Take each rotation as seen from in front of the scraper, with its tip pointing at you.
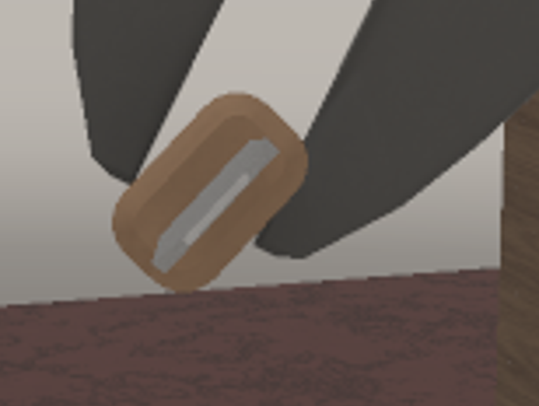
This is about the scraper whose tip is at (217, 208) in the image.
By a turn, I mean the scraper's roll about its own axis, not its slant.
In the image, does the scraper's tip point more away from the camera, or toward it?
Toward

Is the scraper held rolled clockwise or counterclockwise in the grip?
Clockwise
